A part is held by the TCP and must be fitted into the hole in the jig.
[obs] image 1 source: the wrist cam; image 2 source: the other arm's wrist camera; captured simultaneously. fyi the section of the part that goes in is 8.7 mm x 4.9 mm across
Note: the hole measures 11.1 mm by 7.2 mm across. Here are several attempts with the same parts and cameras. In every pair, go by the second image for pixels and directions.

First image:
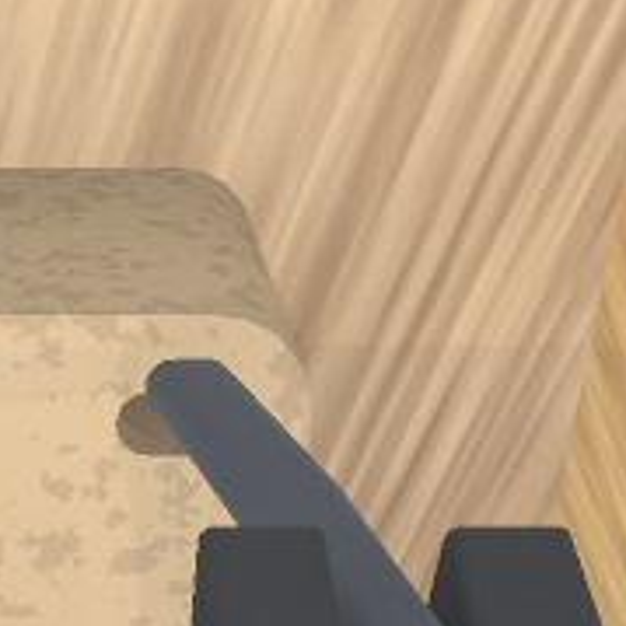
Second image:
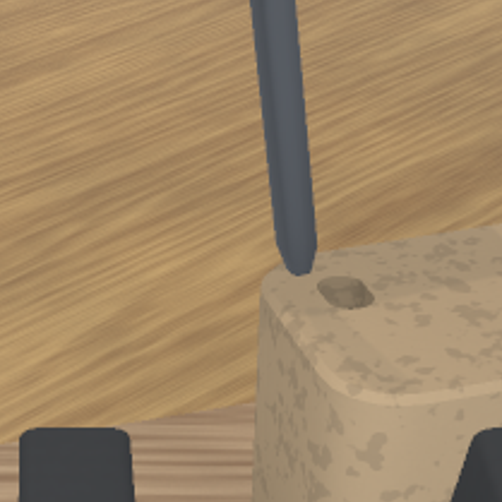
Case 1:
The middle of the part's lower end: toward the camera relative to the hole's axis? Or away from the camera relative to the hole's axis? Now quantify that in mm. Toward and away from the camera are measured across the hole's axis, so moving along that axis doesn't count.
toward, 2.3 mm

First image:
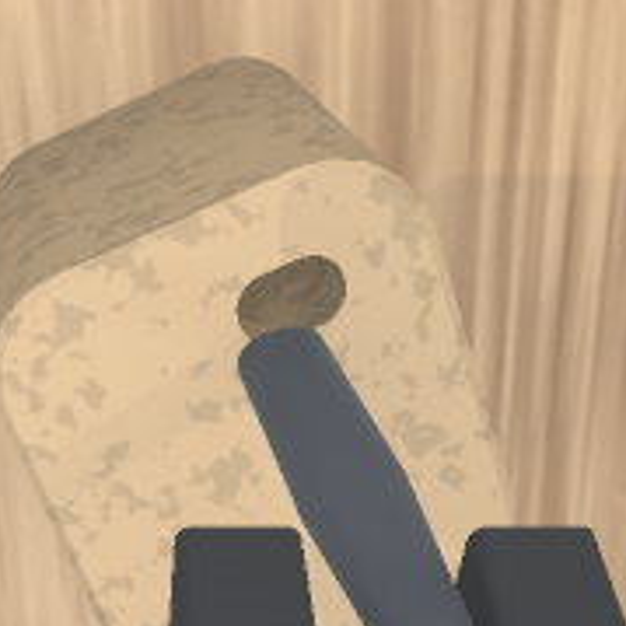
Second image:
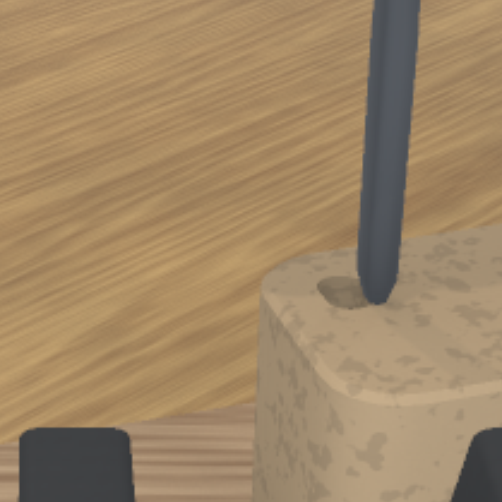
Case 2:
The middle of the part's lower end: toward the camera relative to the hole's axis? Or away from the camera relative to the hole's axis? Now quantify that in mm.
toward, 1.3 mm

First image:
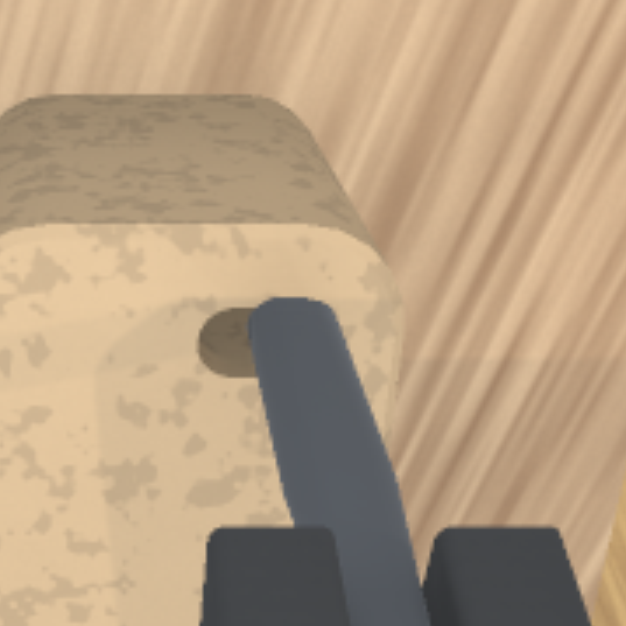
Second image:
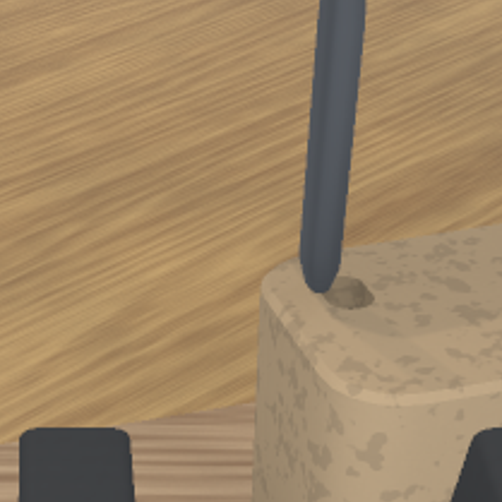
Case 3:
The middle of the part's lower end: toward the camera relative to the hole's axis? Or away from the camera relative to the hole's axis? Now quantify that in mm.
away, 1.7 mm

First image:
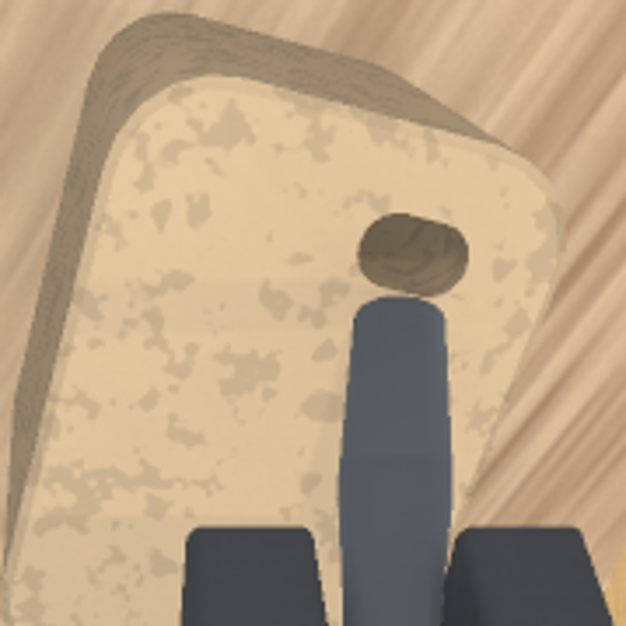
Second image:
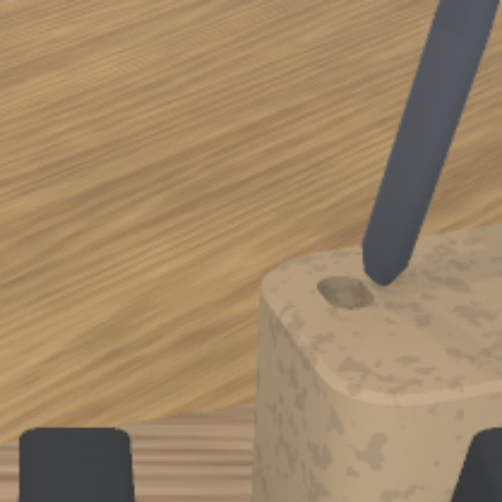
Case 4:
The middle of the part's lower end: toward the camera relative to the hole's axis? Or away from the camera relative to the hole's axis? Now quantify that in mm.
away, 2.0 mm

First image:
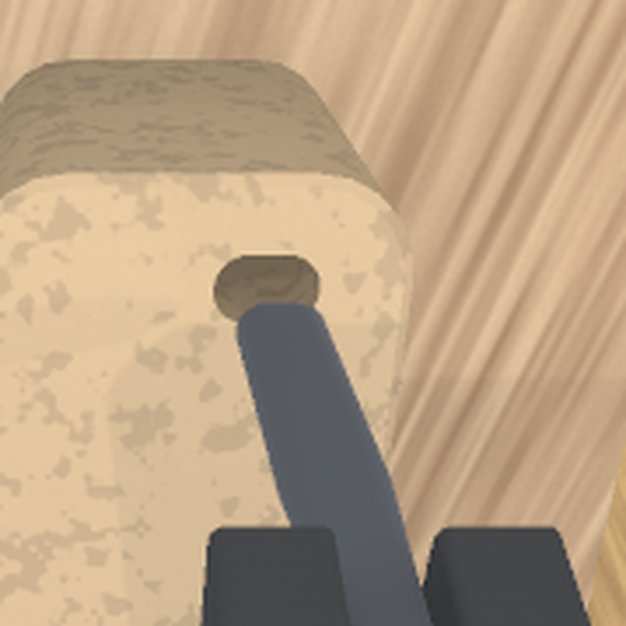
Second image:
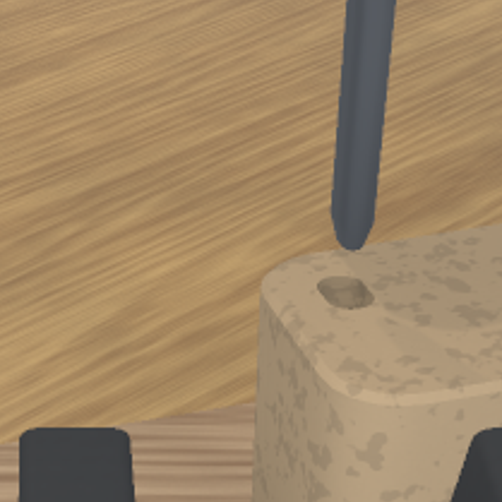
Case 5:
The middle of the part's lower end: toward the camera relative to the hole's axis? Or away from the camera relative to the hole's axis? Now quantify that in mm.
0.0 mm

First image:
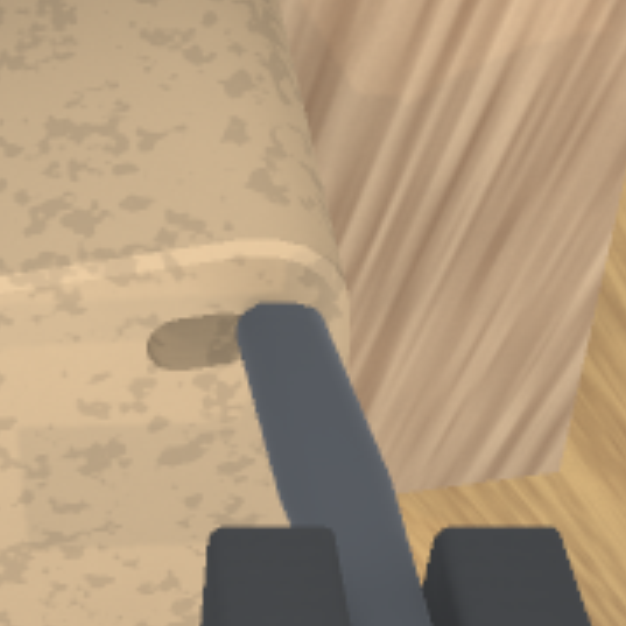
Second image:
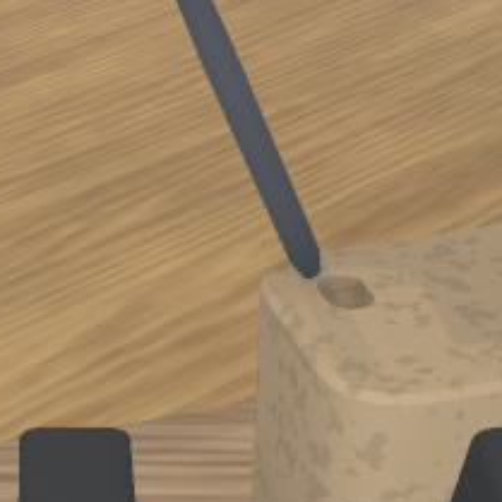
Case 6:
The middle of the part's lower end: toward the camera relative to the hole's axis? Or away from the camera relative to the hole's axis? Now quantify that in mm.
away, 5.9 mm
